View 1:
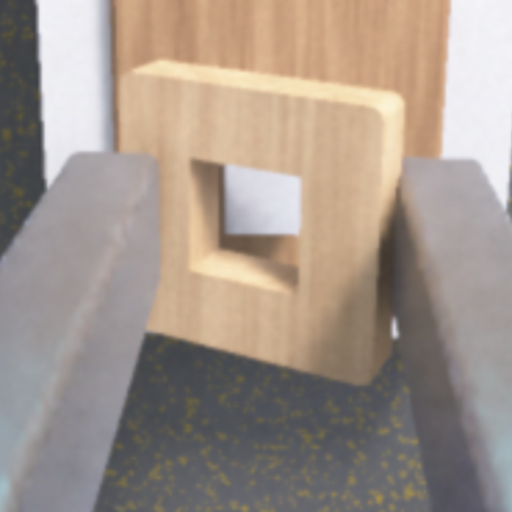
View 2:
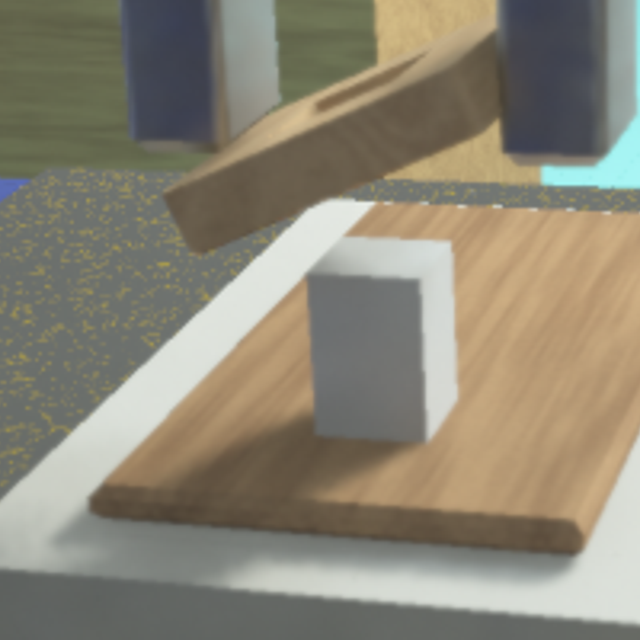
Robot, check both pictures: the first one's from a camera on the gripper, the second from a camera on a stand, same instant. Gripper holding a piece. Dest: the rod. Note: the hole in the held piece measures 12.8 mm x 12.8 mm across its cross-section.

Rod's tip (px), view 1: [271, 192]
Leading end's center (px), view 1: [269, 205]
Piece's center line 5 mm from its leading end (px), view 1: [248, 221]
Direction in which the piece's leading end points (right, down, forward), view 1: [0.41, -0.20, 0.89]
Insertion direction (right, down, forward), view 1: [-0.01, -0.25, 0.97]
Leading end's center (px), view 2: [382, 154]
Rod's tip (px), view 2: [379, 256]
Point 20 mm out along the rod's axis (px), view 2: [369, 41]
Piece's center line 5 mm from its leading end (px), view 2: [358, 104]
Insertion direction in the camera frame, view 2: [0.03, 0.94, 0.33]
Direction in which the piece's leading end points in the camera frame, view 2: [0.43, 0.88, 0.18]
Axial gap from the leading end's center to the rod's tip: 9.1 mm
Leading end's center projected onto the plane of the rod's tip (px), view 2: [387, 249]
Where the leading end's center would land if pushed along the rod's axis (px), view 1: [271, 175]

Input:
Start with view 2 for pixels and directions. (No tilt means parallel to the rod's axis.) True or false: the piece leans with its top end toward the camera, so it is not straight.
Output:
False

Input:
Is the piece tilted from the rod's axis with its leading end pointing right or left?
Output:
Right

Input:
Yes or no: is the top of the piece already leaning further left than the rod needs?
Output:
yes

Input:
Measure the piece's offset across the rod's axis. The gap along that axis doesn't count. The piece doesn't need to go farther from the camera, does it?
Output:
No, it doesn't.

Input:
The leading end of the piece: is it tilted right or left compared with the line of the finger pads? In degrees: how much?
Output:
Right, 24.7°

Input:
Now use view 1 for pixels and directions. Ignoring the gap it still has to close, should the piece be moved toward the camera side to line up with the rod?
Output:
No

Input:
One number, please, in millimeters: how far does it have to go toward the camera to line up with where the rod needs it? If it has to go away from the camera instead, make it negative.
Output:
-2.1 mm
